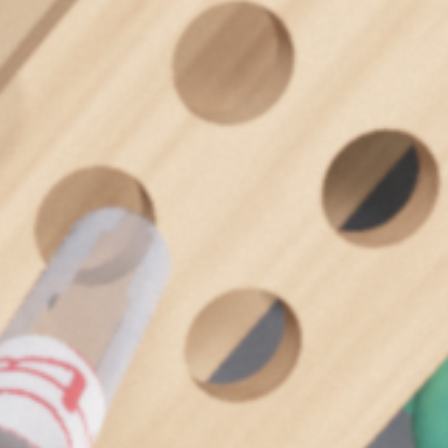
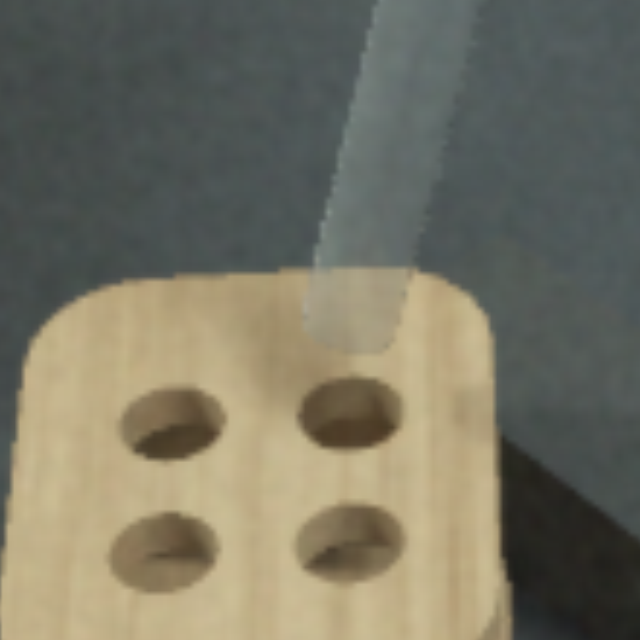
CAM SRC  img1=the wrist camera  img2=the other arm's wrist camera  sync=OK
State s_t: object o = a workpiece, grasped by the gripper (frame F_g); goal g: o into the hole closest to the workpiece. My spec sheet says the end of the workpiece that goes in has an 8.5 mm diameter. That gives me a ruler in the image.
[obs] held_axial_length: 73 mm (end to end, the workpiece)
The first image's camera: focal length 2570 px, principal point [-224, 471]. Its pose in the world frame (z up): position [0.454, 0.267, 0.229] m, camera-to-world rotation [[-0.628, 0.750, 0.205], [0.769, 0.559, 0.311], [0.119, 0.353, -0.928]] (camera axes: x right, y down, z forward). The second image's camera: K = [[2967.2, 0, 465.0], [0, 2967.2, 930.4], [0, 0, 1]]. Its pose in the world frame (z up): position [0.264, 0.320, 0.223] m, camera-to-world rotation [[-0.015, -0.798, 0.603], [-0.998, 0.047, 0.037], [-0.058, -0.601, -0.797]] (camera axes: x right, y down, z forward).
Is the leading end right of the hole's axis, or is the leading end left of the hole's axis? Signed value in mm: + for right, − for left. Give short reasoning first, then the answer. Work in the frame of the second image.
Leading end at [346, 332], hole at [351, 413]
Gap along the axis ≈ 9.2 mm
Pushed straight in, it lands at [355, 409]
Its miss has a component of 4.9 px right
Scale that way ≈ 10.99 px/mm
Offset = 4.9 / 10.99 = 0.4 mm
=> 0.4

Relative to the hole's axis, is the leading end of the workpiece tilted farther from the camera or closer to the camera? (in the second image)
closer

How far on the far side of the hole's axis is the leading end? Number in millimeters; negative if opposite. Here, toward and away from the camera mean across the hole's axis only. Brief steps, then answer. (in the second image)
The second image: leading end at [346, 332], hole at [351, 413]
The first image: leading end at [115, 260], hole at [95, 226]
Let g be the gap along the axis, d the offset away from the second image's camera, and s the offset to the right in the second image
s ≈ 0.4 mm
In the second image it looks 7.1 mm out along the axis: 0.73 g + 0.68 d = 7.1
In the first image it looks -0.5 mm across the axis (right is positive): -0.97 d - 0.24 s = -0.5
Solving: g = 9.3 mm, d = 0.4 mm
=> 0.4

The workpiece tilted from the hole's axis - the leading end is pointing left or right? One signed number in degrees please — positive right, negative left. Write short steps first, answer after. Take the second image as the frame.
Leading end at [346, 332]
30 mm back along its center line: [427, 15]
If it were straight, that would be at [313, 48]
The difference has a component of 118.6 px right
At about 12.28 px/mm, that's 118.6 / 12.28 = 9.7 mm
Its tail end leans asin(9.7 / 30) = 19° that way, so its leading end points left
=> -19
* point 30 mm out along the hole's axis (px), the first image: [198, 343]
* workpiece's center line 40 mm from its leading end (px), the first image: [24, 421]
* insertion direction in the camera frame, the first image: [-0.12, -0.35, 0.93]
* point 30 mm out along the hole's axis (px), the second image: [319, 145]
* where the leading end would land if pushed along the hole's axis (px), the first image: [87, 228]

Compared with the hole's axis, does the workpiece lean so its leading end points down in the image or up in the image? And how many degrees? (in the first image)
down, 1°

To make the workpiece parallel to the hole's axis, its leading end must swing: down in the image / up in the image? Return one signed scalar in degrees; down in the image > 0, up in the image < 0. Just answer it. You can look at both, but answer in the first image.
-1
